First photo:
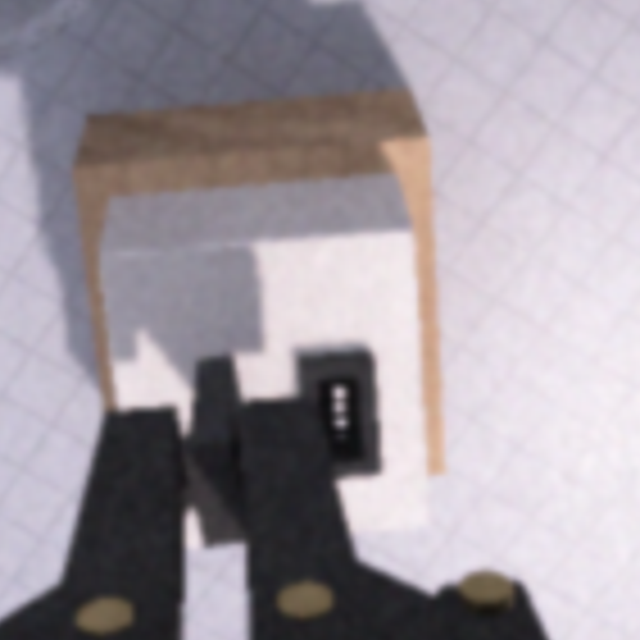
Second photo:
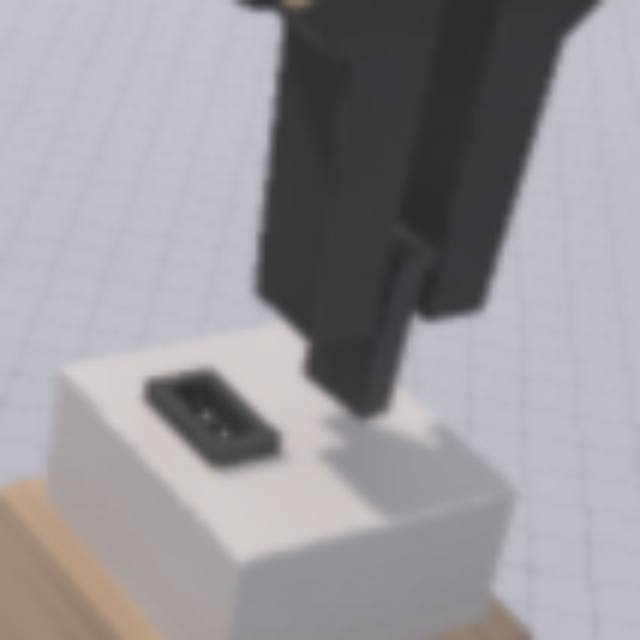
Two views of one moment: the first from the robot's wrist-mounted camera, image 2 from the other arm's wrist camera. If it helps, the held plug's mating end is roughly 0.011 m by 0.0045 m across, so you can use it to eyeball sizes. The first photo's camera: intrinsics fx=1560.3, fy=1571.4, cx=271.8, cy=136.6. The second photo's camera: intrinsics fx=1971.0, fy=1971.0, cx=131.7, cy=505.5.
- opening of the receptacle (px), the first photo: x=341, y=420
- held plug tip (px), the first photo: x=223, y=396
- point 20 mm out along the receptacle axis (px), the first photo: x=353, y=512
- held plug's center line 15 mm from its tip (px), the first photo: x=217, y=465
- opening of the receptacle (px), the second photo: x=212, y=408
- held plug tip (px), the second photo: x=344, y=395
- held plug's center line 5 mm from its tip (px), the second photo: x=353, y=357
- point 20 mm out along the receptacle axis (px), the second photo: x=239, y=250
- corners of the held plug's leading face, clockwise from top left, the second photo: x=298, y=376, x=328, y=368, x=390, y=415, x=360, y=423
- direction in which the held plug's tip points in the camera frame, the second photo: [-0.14, 0.83, 0.55]
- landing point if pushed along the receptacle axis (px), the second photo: x=340, y=412
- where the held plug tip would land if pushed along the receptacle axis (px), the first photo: x=223, y=387
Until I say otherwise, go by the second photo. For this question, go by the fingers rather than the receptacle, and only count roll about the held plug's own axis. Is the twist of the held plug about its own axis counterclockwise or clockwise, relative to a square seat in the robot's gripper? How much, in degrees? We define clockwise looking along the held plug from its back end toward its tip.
counterclockwise, 6°
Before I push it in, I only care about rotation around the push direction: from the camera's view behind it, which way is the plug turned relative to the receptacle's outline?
Counterclockwise
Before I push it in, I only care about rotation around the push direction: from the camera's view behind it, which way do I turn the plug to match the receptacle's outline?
Clockwise
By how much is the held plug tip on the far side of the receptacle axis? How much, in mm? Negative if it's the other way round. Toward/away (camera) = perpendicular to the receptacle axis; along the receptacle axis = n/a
4
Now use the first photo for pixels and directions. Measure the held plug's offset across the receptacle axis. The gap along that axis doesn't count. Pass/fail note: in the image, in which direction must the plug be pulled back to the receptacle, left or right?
Right
